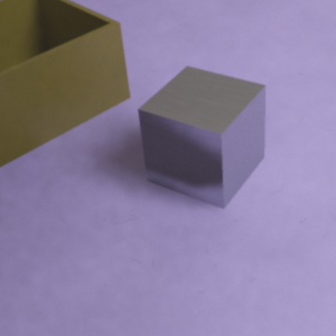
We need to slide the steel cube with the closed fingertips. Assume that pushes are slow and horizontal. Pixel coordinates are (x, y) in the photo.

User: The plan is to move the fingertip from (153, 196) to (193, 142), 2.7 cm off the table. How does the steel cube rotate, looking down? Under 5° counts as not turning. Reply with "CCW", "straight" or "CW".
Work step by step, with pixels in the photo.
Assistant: In the photo, it goes mostly up.
The center of mass is at (204, 134). Projected to the push's height, it's at (204, 127).
The push's line passes through the center of mass.
Pushing up, through the center of mass, slides it with almost no turn.
Answer: straight
